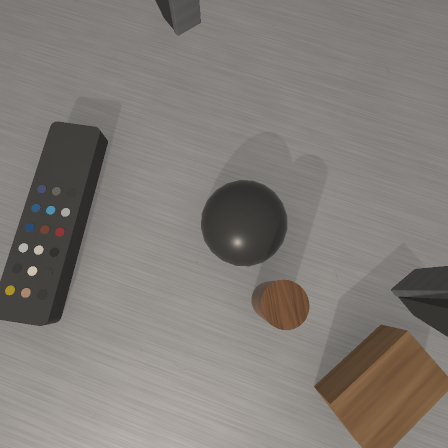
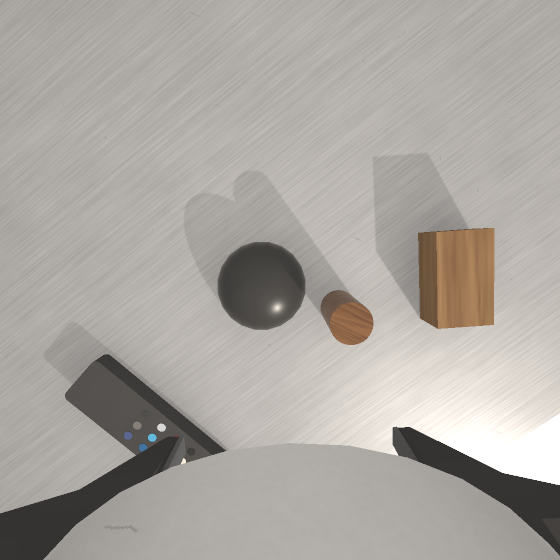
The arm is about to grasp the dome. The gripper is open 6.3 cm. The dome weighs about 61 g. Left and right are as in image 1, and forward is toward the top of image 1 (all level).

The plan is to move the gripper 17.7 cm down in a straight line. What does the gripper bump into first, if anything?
The cylinder
